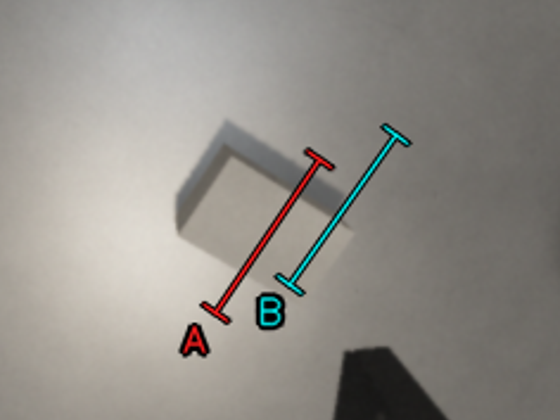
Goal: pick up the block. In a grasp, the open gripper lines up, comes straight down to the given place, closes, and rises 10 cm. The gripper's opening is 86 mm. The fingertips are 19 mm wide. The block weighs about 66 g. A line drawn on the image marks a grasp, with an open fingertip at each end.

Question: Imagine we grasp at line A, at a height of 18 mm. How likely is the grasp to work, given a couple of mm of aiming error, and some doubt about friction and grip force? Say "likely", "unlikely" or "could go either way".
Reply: likely
